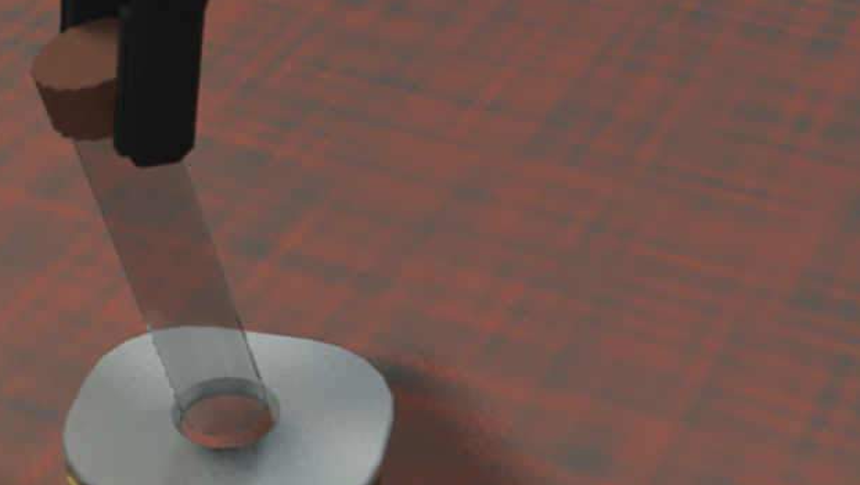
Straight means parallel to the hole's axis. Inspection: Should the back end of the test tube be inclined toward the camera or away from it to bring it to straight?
The back end should be inclined 2° away from the camera.
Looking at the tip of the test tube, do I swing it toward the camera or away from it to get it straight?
Toward
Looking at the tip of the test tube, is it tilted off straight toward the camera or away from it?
Away
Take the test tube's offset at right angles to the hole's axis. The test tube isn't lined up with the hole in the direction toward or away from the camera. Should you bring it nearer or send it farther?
Farther
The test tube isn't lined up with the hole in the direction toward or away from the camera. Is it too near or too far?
Too near
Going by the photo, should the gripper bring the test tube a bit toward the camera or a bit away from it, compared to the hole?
A bit away from the camera, 1.7 mm.
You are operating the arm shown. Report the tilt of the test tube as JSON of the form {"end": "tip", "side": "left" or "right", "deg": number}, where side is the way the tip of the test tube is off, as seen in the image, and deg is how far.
{"end": "tip", "side": "right", "deg": 14}
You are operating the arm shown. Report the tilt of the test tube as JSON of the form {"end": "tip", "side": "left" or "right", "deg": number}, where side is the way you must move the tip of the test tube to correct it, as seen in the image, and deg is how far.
{"end": "tip", "side": "left", "deg": 14}
